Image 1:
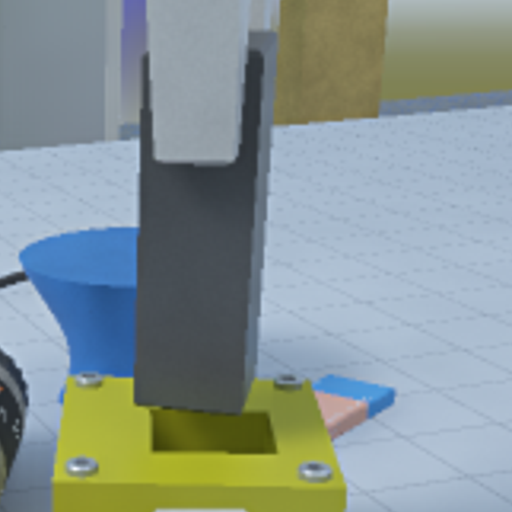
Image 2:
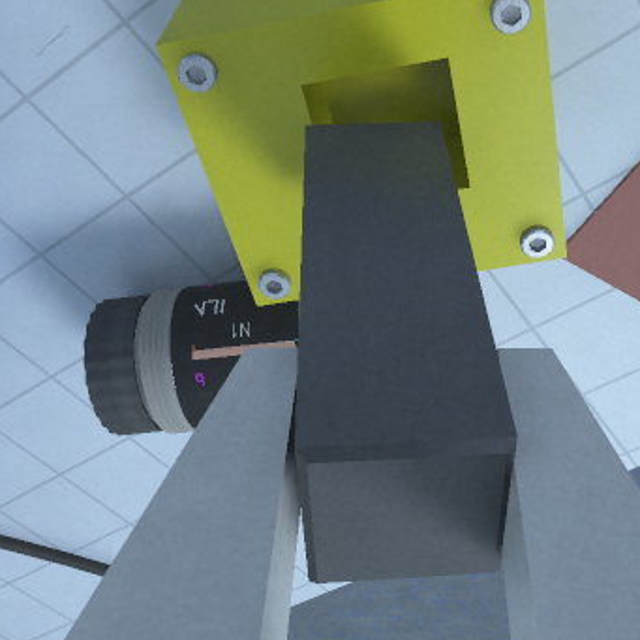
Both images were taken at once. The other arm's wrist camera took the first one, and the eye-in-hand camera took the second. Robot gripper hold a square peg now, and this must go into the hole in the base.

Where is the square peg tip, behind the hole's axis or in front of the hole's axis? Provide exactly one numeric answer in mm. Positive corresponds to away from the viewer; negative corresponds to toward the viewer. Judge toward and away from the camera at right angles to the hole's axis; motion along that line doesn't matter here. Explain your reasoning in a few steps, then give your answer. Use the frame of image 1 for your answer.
Image 1: leading end at x=195, y=392, hole at x=211, y=430
Image 2: leading end at x=374, y=179, hole at x=389, y=138
Let g be the gap along the axis, d the offset away from image 1's camera, and s the offset to the right in image 1
s ≈ -3.6 mm
In image 1 it looks 8.0 mm out along the axis: 0.93 g + 0.36 d = 8.0
In image 2 it looks -2.5 mm across the axis (right is positive): -0.99 d - 0.16 s = -2.5
Solving: g = 7.4 mm, d = 3.1 mm
Answer: 3.1
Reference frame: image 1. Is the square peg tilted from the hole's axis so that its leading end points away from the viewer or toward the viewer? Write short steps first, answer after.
If it were straight, the square peg would be seen about 70° from end-on
It's seen about 66° from end-on
Its rear end leans 70 - 66 = 4° toward the viewer, so its leading end points away from the viewer
Answer: away
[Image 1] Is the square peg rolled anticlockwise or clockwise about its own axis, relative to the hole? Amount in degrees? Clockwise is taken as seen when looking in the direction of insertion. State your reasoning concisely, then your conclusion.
Across its leading end, its midline runs from x=148, y=387 to x=243, y=396
Matched to the hole, that would run from x=147, y=391 to x=244, y=393
So it's rolled about 11° clockwise
Answer: clockwise, 11 degrees
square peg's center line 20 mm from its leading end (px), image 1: x=199, y=303
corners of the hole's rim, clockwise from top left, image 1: x=150, y=409, x=267, y=410, x=278, y=454, x=151, y=452
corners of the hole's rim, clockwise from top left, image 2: x=300, y=85, x=448, y=57, x=470, y=187, x=336, y=210
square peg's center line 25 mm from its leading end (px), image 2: x=382, y=262
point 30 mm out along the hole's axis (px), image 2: x=387, y=233
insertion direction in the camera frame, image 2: [-0.01, -0.63, 0.77]
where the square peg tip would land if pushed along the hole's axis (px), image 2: x=375, y=158
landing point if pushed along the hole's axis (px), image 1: x=194, y=424
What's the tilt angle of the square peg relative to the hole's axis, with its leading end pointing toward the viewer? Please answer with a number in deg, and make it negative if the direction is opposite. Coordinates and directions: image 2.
-1
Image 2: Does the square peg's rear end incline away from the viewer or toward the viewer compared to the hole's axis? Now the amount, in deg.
toward, 1 degree
